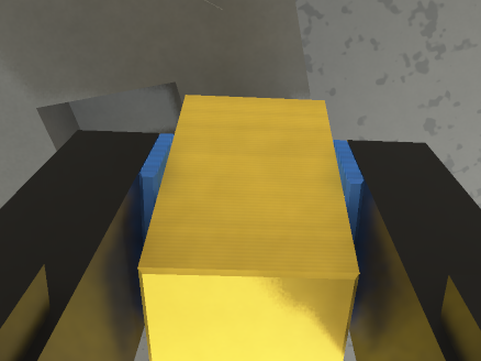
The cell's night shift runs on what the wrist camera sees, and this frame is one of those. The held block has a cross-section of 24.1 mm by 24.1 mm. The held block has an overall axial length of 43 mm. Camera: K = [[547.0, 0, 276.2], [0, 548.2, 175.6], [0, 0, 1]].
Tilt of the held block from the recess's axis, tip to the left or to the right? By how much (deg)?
Right, 1.6 degrees
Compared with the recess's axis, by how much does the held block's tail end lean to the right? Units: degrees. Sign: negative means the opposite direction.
-1.6
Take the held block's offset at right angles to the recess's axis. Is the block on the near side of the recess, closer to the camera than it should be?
Yes
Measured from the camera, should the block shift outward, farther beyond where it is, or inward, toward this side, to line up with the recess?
Outward
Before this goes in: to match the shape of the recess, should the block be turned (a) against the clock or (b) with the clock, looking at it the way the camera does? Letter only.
a
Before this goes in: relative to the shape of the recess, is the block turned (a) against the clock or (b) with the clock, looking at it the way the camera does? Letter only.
b
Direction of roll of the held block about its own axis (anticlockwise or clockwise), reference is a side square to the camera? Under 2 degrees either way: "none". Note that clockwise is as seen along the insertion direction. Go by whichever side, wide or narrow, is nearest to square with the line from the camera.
none
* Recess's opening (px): (128, 155)
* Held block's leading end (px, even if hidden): (253, 155)
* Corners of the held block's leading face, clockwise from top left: (188, 96), (321, 101), (310, 206), (193, 203)
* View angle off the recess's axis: 34.0 degrees
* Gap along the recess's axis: 8.6 mm
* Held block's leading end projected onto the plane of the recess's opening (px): (253, 132)
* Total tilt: 1.6 degrees
